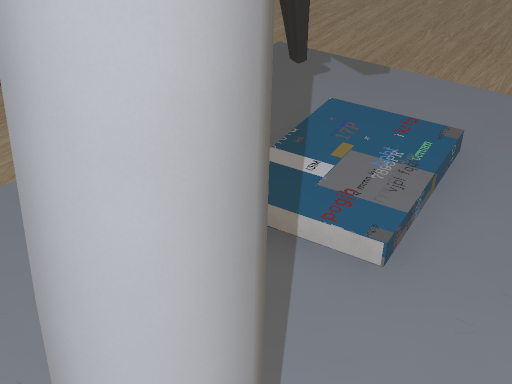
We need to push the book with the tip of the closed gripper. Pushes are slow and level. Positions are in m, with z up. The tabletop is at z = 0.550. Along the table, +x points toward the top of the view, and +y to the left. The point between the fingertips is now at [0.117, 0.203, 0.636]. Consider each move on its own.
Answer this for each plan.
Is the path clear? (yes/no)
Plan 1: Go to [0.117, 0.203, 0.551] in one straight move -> no
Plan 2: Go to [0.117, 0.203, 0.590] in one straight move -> yes
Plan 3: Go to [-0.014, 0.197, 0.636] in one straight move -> yes
